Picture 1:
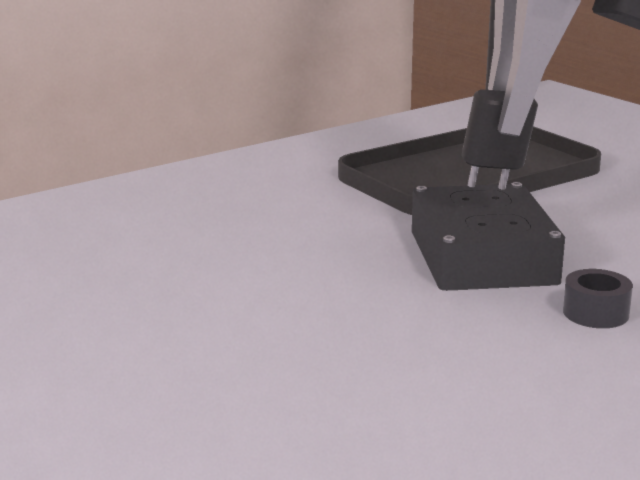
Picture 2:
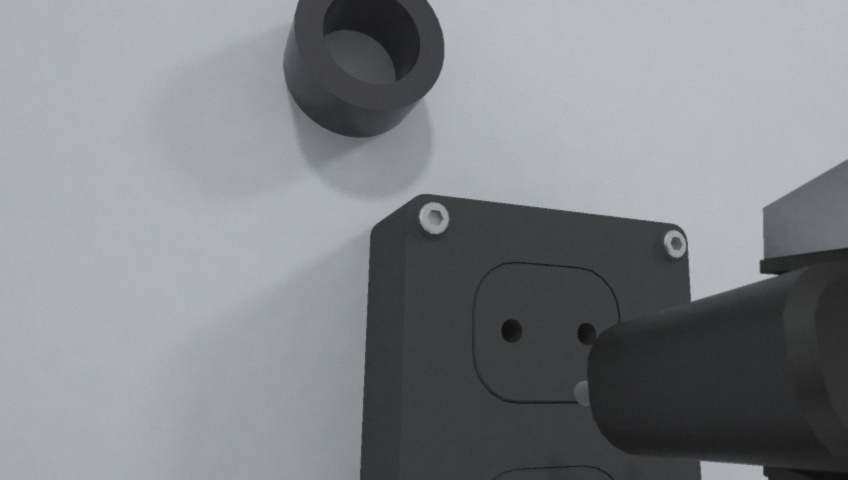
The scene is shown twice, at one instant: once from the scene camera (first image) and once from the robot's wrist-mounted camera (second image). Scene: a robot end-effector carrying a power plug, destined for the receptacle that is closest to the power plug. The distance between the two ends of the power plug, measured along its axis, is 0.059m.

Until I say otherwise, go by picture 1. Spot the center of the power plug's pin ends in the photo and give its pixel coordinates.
[486, 187]
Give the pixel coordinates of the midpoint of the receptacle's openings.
[497, 223]
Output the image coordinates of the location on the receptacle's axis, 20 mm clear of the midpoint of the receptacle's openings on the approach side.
[499, 192]
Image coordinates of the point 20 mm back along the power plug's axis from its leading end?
[493, 157]
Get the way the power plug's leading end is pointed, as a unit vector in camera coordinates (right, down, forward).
[-0.13, 0.87, 0.48]
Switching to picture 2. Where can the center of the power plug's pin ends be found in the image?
[629, 394]
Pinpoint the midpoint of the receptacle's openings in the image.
[550, 332]
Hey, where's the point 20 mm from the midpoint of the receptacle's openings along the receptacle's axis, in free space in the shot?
[607, 330]
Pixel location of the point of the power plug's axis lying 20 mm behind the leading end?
[699, 387]
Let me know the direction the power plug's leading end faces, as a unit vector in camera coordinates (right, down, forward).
[-0.23, 0.29, 0.93]
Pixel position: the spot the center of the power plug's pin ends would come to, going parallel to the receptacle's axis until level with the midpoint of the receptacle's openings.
[571, 387]
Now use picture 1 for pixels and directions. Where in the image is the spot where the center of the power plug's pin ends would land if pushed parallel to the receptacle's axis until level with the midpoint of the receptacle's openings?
[484, 216]
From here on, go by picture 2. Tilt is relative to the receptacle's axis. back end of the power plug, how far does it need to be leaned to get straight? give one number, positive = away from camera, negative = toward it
+7°
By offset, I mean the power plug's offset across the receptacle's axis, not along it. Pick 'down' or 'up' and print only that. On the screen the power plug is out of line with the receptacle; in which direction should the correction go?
up
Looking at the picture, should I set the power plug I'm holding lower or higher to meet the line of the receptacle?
higher
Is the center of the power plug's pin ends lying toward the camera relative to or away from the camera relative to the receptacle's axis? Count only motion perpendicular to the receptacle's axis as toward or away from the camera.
away
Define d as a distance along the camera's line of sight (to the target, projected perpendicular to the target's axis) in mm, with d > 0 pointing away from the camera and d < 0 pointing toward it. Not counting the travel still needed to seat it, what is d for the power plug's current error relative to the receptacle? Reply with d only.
5
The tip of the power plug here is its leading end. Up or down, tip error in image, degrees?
Down 7°
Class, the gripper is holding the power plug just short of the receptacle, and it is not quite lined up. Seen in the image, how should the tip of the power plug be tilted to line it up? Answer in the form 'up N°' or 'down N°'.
up 7°
